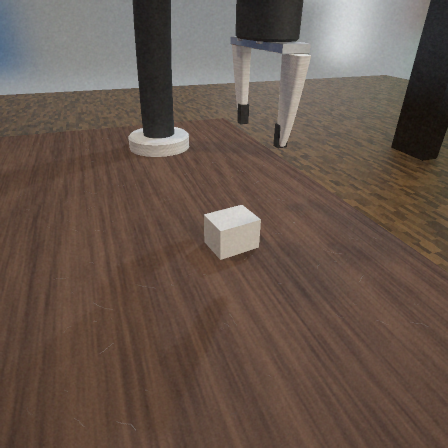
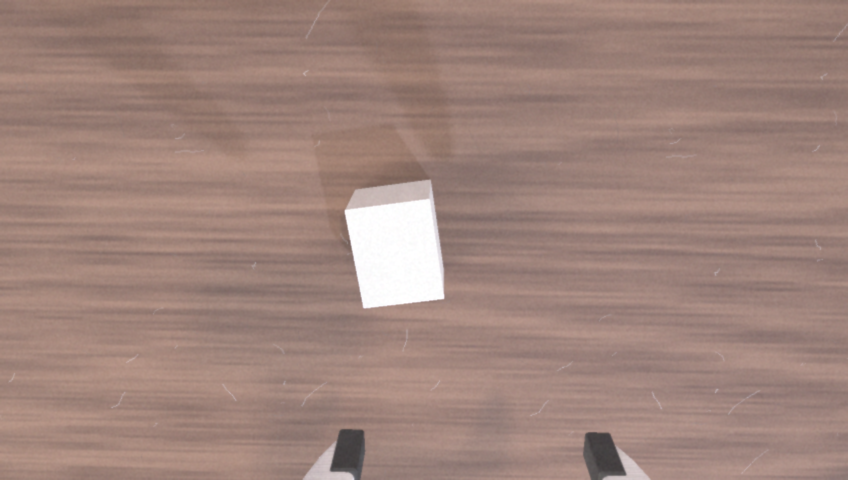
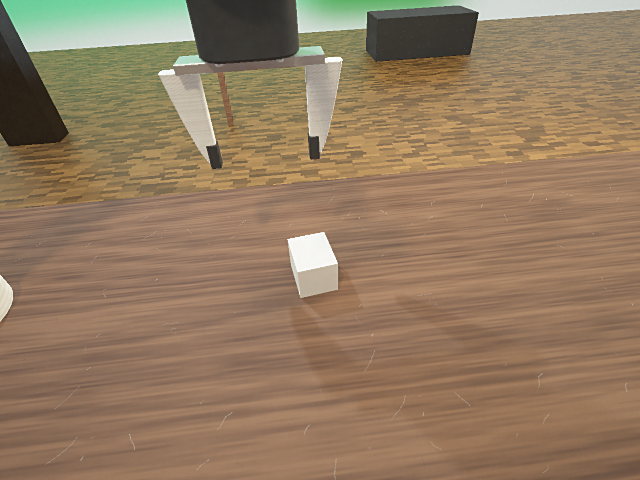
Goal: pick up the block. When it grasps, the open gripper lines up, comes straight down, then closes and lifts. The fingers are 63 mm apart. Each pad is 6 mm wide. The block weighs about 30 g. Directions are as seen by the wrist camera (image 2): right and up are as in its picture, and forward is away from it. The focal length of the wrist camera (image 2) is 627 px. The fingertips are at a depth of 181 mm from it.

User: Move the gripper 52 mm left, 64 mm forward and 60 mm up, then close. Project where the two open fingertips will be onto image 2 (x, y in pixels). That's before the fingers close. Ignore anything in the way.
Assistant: (246, 236) and (407, 237)

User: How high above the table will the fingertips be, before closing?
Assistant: 10 mm

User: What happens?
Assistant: A finger hits the block on the way in.
